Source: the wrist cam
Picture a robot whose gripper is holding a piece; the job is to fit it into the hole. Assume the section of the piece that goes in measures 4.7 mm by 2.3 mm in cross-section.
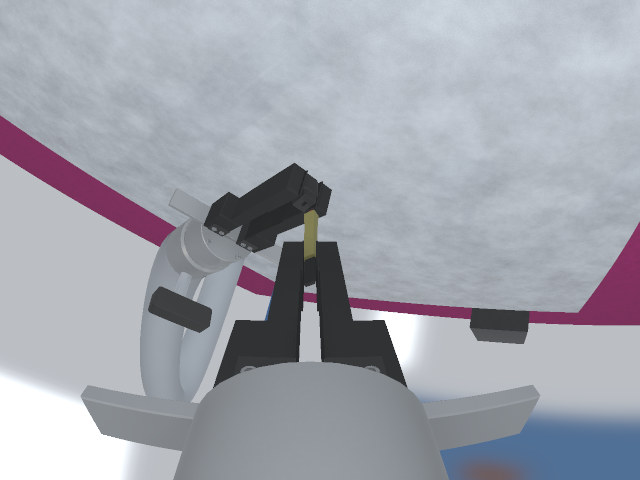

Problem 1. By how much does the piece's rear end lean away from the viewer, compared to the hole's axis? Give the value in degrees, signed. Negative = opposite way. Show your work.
If it were straight, the piece would be seen about 44° from end-on
It's seen about 34° from end-on
Its rear end leans 44 - 34 = 10° toward the viewer, so its leading end points away from the viewer
Answer: -10

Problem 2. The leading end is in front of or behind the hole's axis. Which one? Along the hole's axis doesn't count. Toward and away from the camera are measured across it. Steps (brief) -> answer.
Leading end at [311, 211], hole at [304, 203]
Gap along the axis ≈ 3.0 mm
Pushed straight in, it lands at [311, 208]
Its miss has a component of 4.7 px away from the viewer
Scale that way ≈ 1.04 px/mm
Offset = 4.7 / 1.04 = 4.5 mm
Answer: Behind
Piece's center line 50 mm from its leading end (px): [310, 259]
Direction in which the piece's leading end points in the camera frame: [-0.01, -0.62, 0.78]
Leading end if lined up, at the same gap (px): [304, 206]
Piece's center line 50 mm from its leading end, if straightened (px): [311, 269]
